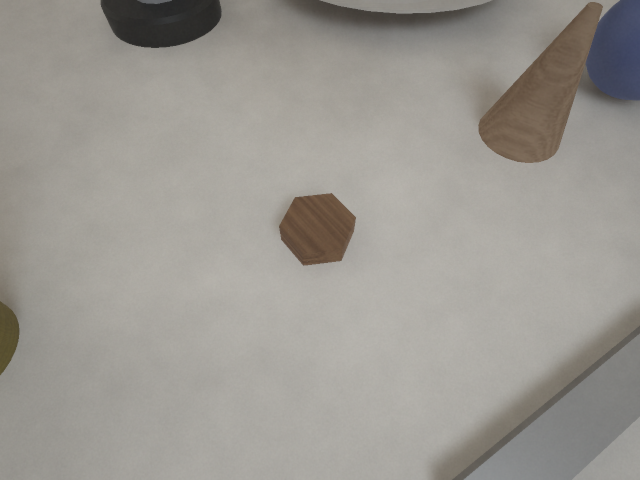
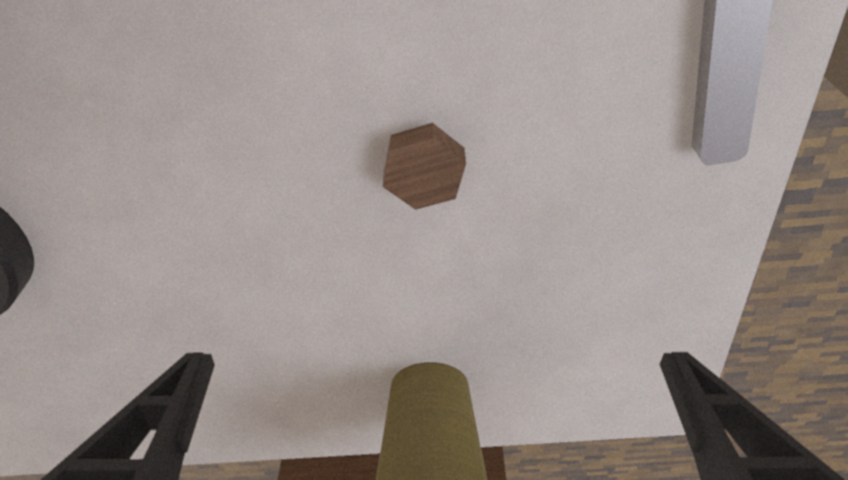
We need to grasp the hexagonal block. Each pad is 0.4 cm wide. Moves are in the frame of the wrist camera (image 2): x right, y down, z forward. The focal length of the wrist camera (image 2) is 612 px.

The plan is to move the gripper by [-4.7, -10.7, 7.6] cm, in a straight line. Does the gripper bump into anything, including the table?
No.

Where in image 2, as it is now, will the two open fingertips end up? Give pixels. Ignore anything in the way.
[154, 11] and [442, 12]

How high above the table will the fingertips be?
2.2 cm

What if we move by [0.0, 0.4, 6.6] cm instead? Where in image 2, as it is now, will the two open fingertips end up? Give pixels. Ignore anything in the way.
[281, 333] and [584, 333]

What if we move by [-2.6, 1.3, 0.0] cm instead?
[97, 415] and [545, 414]
